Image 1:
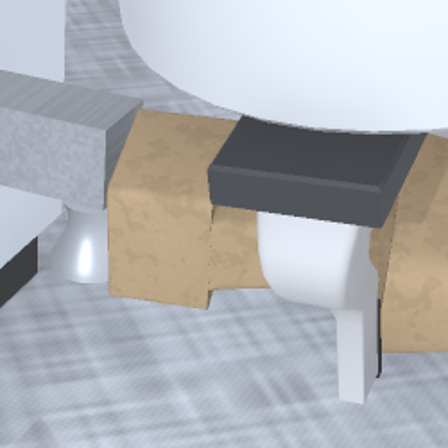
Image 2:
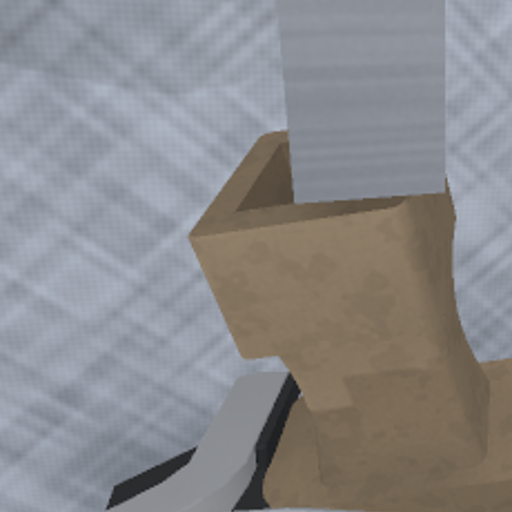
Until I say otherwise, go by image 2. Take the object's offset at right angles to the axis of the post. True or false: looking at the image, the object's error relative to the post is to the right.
False
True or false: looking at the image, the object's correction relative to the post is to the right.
True
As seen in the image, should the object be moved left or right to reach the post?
Right
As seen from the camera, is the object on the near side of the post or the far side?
far
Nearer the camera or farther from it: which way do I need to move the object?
Nearer the camera.
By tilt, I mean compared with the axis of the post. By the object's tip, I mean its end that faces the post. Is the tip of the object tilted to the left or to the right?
The tip is tilted to the left.
